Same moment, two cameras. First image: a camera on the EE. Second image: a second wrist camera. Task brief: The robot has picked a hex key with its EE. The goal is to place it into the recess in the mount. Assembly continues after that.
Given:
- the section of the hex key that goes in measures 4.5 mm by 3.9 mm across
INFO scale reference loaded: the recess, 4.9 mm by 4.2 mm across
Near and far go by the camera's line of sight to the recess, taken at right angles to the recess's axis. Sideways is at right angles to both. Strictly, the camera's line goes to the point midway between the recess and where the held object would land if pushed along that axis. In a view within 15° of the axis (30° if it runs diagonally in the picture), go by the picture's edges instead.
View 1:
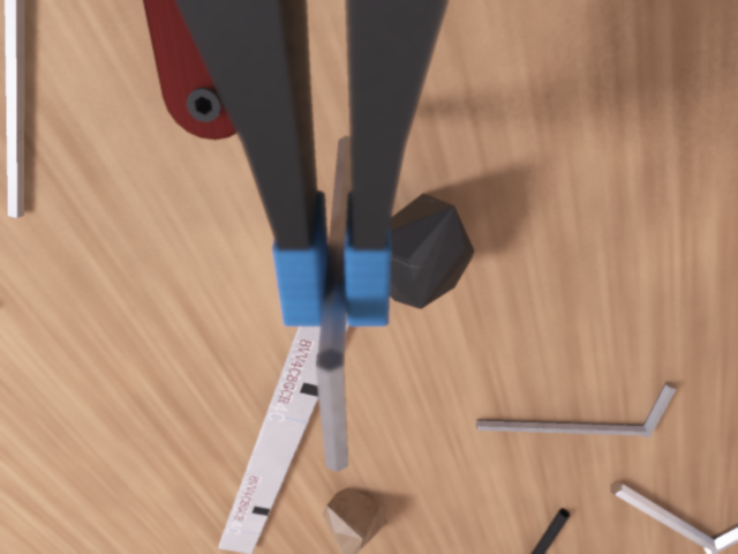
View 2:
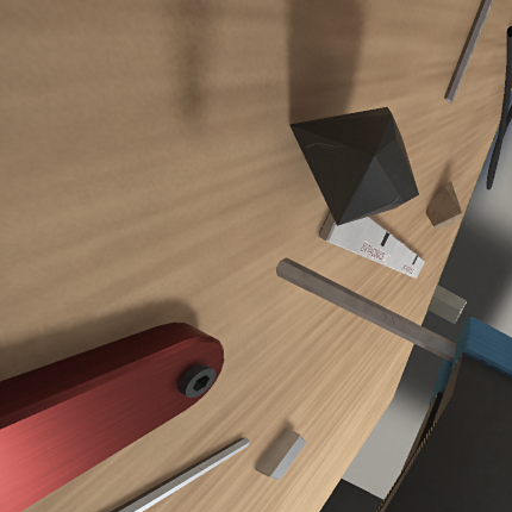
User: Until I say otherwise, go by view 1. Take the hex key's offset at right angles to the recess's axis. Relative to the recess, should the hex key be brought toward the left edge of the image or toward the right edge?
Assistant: It should be brought toward the left edge.
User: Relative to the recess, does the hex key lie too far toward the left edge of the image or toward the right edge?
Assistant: It lies too far toward the right edge.
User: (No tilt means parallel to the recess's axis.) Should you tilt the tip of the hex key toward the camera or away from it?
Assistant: away
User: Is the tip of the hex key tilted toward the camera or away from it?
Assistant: toward
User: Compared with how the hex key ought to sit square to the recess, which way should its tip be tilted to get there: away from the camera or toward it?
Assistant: Away from the camera
